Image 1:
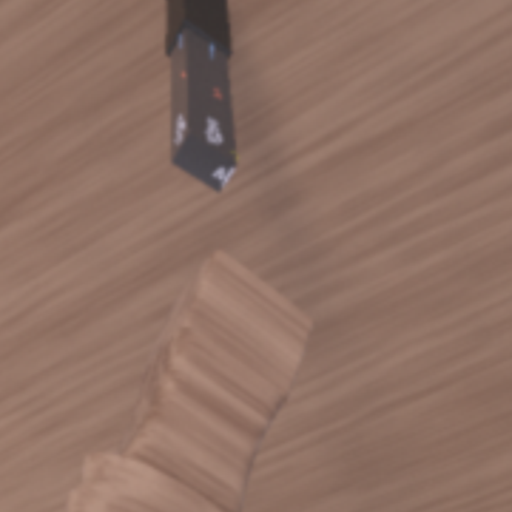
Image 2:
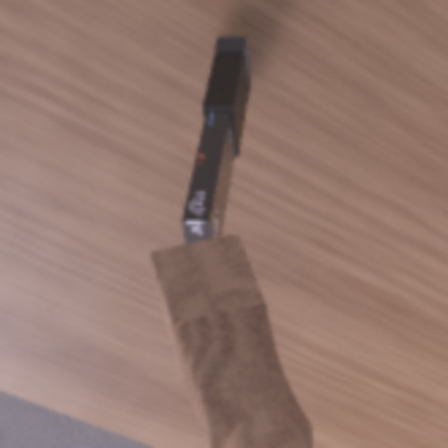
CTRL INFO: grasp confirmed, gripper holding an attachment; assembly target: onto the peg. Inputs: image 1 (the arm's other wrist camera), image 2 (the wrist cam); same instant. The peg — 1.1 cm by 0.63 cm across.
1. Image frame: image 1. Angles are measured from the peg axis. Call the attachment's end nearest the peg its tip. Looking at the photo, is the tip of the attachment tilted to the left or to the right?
To the right.
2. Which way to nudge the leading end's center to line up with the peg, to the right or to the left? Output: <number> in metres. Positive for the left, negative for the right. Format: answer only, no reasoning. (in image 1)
0.0052
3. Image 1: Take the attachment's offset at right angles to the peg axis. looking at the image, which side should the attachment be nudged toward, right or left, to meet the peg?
left
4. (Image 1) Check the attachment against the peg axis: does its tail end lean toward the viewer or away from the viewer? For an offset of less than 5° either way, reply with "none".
away
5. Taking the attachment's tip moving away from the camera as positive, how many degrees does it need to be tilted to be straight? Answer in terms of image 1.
9°
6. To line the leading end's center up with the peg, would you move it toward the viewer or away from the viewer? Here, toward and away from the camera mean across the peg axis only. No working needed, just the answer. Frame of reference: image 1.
toward
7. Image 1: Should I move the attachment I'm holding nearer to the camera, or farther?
I should move it nearer.
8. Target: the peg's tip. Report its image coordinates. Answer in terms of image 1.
[204, 163]
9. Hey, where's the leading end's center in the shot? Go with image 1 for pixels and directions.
[242, 312]
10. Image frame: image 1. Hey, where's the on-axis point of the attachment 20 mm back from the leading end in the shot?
[209, 396]
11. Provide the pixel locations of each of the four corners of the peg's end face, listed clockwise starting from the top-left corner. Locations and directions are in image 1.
[188, 132], [237, 164], [219, 193], [170, 163]
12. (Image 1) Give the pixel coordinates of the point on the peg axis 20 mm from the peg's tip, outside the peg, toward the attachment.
[206, 217]
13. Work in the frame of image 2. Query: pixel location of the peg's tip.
[199, 244]
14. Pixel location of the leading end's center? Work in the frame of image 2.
[201, 287]
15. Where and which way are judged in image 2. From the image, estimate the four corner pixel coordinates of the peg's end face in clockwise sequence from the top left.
[181, 220], [210, 220], [216, 266], [189, 266]
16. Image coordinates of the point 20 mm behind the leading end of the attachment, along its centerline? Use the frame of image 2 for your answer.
[229, 365]
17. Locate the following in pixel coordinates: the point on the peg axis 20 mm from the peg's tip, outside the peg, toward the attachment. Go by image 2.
[189, 297]
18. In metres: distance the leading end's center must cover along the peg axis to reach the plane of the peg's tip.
0.0326 m
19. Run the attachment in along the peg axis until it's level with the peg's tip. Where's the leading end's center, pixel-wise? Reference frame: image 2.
[218, 197]
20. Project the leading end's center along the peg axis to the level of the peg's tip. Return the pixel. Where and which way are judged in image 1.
[234, 217]
